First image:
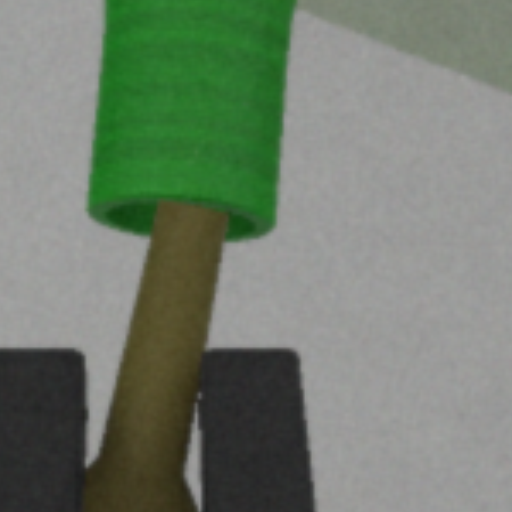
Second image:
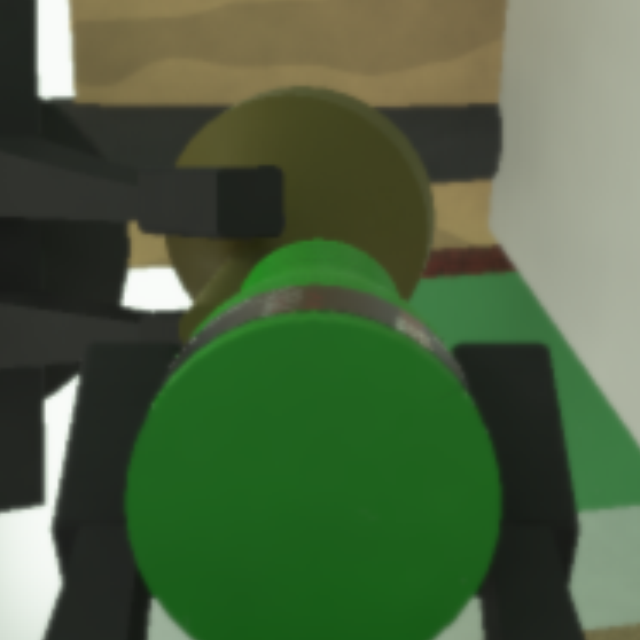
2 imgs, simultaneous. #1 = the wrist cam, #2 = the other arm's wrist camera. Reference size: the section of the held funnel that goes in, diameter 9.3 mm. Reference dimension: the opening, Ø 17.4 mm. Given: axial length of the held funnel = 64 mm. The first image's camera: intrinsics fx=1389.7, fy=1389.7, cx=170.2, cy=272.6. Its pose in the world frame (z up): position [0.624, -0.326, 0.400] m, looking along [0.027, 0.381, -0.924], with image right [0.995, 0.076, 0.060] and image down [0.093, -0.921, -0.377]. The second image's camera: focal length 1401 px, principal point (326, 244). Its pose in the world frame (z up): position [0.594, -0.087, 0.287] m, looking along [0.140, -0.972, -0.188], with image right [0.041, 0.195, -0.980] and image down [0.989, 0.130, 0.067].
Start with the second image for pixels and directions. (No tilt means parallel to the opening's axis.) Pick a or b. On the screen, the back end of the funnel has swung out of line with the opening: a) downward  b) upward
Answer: b
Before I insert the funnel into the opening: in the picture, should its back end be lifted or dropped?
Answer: Dropped
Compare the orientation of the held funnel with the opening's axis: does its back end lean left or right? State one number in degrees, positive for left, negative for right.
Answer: -11
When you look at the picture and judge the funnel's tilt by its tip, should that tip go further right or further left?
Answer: The tip should go further right.
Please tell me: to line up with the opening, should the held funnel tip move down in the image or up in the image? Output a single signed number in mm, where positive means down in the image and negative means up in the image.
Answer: -1
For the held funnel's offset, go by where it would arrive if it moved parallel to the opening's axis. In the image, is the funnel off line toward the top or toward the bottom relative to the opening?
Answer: Toward the bottom
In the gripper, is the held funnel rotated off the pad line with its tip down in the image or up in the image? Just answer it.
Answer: Down
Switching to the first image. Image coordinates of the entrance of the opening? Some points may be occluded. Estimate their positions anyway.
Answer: (180, 221)
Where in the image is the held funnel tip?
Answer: (194, 207)
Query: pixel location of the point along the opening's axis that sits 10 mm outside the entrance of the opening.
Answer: (172, 307)
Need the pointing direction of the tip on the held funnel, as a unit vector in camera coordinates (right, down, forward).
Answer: [0.20, -0.98, 0.00]
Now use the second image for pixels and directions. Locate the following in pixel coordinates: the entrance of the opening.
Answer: (318, 323)
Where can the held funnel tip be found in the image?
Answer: (206, 331)
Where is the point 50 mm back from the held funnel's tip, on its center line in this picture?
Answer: (287, 236)
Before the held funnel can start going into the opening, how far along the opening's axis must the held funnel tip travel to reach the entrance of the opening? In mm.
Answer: 2 mm
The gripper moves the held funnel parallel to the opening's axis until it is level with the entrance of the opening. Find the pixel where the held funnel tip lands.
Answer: (204, 334)
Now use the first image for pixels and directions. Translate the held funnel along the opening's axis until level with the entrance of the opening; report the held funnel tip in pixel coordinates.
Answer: (195, 190)
